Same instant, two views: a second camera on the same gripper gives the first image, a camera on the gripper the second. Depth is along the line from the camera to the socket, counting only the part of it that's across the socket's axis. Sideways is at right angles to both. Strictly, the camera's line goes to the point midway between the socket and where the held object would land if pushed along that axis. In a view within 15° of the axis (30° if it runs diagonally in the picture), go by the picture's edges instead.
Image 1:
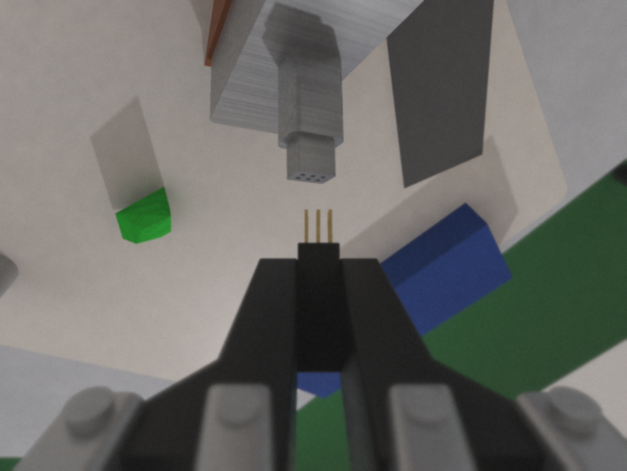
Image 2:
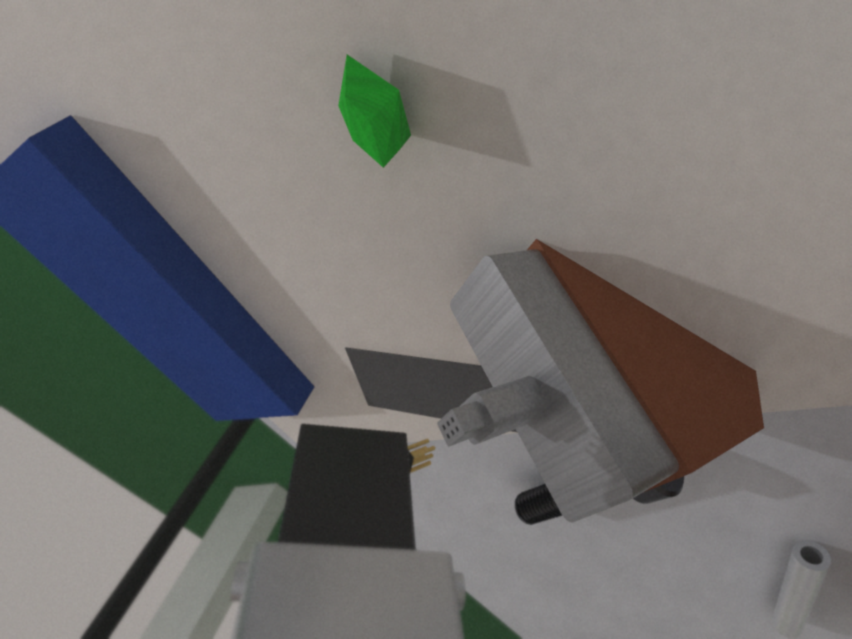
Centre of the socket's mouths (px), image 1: [311, 177]
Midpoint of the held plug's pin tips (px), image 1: [318, 211]
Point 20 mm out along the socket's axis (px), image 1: [312, 265]
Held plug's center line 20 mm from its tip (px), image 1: [318, 305]
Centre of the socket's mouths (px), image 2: [450, 428]
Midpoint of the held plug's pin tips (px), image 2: [429, 451]
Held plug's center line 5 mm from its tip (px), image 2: [412, 458]
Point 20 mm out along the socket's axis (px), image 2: [382, 452]
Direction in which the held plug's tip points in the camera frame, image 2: [0.81, -0.17, 0.56]
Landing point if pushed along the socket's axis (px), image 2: [456, 441]
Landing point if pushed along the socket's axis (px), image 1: [317, 173]

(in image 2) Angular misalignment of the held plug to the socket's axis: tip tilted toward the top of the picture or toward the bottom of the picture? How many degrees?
1° up

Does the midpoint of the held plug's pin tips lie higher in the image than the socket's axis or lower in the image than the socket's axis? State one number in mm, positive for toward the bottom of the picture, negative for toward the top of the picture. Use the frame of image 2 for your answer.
4

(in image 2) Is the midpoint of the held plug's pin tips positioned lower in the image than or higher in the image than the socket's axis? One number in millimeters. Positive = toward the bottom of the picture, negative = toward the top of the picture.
4

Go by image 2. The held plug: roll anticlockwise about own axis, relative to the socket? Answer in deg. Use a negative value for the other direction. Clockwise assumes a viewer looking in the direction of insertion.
25

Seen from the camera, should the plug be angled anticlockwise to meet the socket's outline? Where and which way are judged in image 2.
No

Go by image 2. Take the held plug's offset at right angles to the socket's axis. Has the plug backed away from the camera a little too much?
No

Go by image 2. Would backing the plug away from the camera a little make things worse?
No

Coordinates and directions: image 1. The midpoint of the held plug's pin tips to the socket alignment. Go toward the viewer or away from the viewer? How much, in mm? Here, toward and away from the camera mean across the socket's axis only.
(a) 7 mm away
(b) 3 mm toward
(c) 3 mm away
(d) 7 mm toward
c

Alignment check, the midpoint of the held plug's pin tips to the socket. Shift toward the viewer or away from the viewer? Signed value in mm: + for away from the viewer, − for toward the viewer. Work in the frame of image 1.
3
